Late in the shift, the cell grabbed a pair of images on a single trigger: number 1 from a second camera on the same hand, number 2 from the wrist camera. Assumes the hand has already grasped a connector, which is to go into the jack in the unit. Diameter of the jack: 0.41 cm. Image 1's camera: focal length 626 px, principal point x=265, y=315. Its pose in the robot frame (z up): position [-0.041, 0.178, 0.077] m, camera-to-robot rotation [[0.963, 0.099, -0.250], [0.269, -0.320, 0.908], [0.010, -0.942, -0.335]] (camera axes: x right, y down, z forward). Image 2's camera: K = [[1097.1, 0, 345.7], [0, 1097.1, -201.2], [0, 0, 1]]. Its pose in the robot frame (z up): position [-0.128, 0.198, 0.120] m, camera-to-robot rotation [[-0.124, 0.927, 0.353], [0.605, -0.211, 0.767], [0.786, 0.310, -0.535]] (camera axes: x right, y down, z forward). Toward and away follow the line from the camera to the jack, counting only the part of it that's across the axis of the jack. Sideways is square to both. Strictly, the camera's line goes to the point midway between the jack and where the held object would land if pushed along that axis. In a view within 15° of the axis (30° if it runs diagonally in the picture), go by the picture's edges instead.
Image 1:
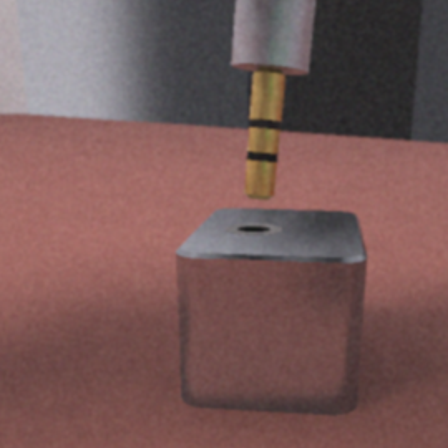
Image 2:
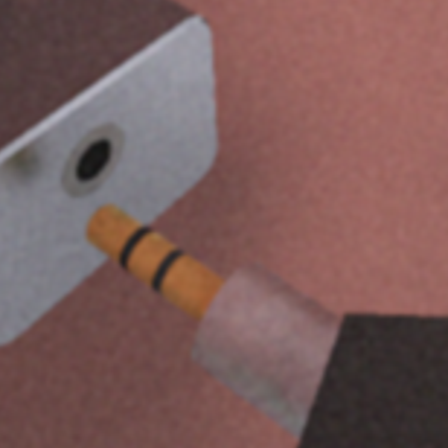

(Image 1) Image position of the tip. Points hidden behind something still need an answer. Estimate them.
x=258, y=198
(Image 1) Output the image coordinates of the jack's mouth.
x=253, y=229
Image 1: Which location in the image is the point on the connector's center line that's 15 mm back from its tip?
x=270, y=59
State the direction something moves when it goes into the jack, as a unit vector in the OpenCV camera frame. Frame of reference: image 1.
[-0.01, 0.94, 0.34]
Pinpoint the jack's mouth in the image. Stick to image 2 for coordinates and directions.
x=93, y=160
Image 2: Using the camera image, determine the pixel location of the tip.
x=96, y=219
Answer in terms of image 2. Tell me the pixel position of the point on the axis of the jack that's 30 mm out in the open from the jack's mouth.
x=368, y=361
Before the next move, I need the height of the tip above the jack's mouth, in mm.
4.4
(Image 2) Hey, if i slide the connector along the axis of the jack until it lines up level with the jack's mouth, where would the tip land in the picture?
x=62, y=193
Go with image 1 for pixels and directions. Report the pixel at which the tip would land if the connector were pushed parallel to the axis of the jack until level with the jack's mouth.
x=258, y=235
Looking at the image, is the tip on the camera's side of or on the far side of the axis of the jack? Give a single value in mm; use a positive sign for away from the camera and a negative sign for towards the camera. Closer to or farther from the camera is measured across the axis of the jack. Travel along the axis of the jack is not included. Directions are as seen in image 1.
-3.7
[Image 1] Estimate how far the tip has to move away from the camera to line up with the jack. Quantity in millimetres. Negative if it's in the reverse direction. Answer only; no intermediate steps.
3.7
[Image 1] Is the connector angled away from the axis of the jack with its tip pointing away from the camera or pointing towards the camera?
Towards
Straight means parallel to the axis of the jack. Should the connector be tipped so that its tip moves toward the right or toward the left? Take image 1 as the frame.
Its tip should move toward the right.
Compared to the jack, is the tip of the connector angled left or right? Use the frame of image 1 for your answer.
Left.
